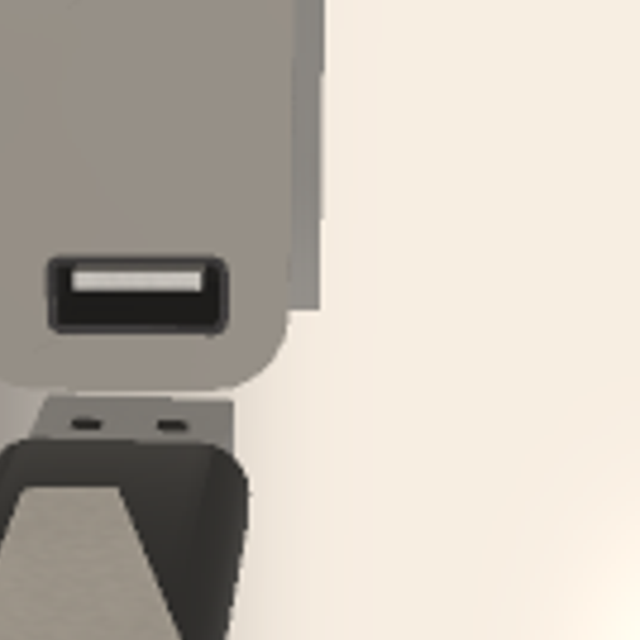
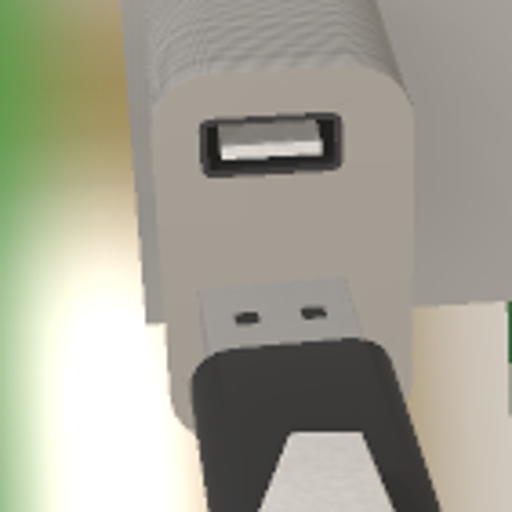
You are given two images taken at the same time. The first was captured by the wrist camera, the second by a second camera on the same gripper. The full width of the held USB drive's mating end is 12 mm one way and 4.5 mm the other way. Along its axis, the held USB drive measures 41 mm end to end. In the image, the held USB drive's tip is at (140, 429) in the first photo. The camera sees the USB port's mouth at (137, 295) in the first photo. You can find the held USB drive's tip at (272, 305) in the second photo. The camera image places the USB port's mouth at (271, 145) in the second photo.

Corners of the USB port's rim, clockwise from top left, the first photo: (55, 264), (218, 265), (218, 326), (56, 325)
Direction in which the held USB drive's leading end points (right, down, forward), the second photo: [-0.13, -0.53, 0.84]
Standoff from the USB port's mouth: 30.4 mm
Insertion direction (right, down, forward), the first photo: [0.11, -0.34, 0.94]
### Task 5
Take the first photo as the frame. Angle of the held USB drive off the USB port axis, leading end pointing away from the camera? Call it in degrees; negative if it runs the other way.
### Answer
0
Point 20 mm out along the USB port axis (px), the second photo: (288, 242)
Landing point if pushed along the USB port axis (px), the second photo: (248, 147)
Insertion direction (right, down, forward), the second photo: [-0.08, -0.53, 0.84]
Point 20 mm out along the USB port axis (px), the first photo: (118, 378)
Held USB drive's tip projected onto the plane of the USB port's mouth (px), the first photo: (165, 294)
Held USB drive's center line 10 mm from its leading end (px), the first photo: (122, 484)
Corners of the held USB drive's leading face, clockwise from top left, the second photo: (198, 287), (345, 274), (345, 322), (200, 335)
